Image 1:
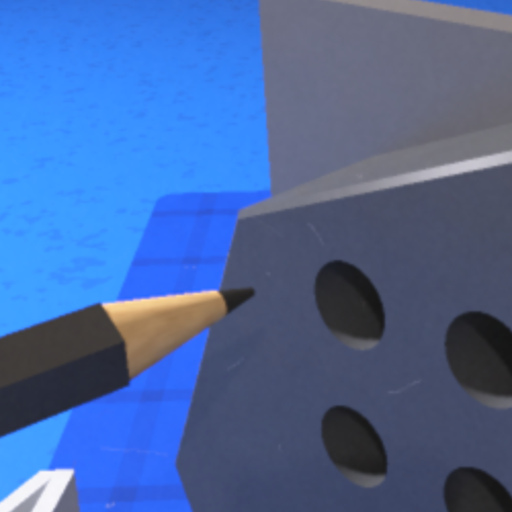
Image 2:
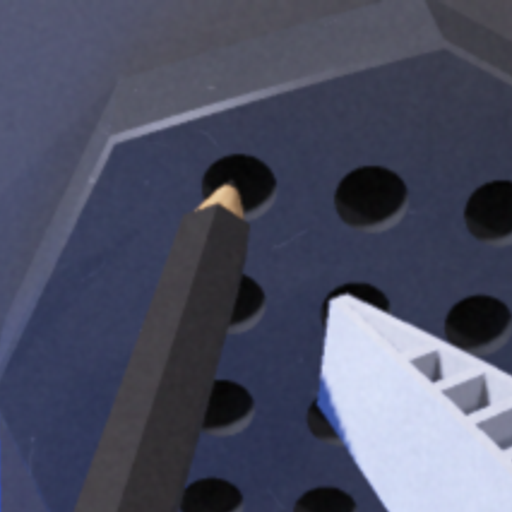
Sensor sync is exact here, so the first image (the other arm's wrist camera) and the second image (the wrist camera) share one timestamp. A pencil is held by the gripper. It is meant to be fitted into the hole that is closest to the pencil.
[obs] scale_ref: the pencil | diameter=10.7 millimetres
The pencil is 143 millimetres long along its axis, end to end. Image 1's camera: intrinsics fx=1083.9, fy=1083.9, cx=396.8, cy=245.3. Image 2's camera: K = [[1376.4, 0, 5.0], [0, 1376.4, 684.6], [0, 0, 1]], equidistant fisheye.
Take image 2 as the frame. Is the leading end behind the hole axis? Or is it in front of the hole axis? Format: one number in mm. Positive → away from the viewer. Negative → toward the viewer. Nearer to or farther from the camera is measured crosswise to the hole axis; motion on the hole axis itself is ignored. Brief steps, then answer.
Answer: Image 2: leading end at (231, 183), hole at (239, 188)
Image 1: leading end at (252, 291), hole at (348, 305)
Let g be the gap along the axis, d the offset away from image 2's camera, and s the offset to the right in image 2
s ≈ -1.1 mm
In image 2 it looks -0.7 mm out along the axis: 0.41 g + 0.91 d + 0.01 s = -0.7
In image 1 it looks 9.1 mm out along the axis: 0.77 g + 0.33 d - 0.55 s = 9.1
Solving: g = 14.1 mm, d = -7.1 mm
Answer: -7.1
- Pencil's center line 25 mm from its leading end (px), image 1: (51, 366)
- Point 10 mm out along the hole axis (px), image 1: (292, 335)
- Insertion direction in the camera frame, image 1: [0.65, -0.32, 0.69]
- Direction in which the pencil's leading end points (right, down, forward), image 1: [0.74, -0.28, 0.60]
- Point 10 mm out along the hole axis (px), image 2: (240, 214)
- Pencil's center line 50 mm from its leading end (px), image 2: (180, 347)
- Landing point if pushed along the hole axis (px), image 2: (230, 147)
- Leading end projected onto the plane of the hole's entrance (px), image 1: (336, 251)
